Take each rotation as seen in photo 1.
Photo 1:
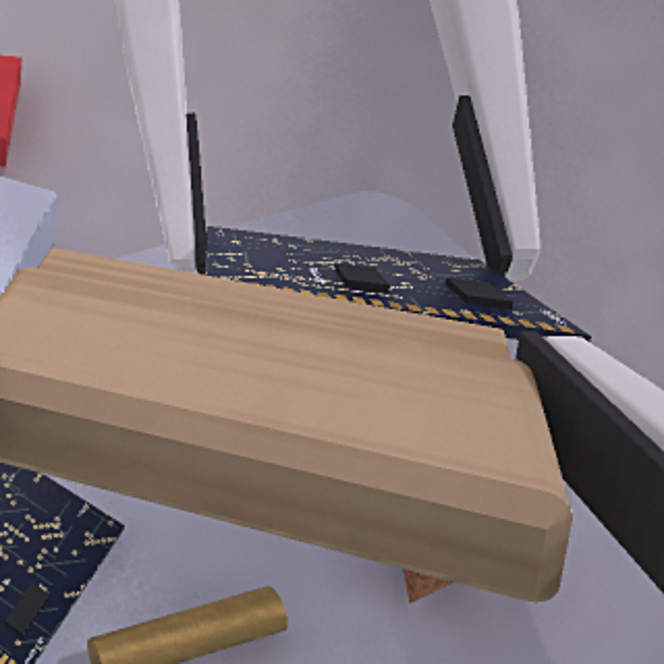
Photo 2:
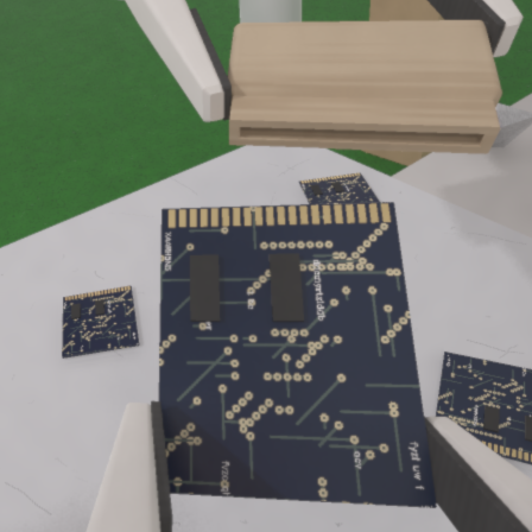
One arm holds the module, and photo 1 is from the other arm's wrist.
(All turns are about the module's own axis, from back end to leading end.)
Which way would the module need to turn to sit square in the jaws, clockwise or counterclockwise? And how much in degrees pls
Counterclockwise, 10°
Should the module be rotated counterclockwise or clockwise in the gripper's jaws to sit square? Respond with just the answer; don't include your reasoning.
Counterclockwise
